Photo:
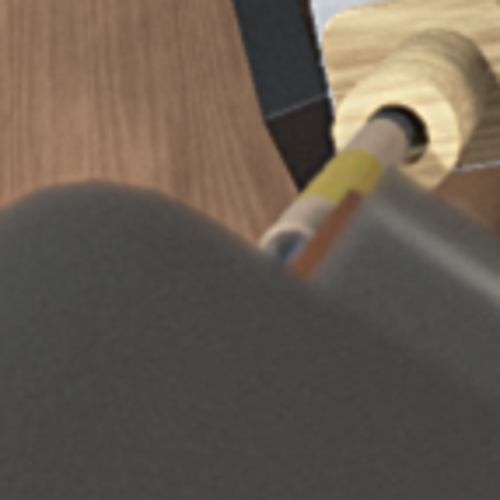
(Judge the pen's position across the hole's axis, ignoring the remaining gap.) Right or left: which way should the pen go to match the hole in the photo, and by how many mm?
Right, 1.1 mm
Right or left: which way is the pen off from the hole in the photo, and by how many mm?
Left, 1.1 mm
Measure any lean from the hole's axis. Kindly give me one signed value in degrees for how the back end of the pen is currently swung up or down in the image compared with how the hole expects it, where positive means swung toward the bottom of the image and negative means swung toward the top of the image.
-4.2°
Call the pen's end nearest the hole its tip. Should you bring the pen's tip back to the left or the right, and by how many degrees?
The right, 3.7°
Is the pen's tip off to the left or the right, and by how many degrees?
The left, 3.7°
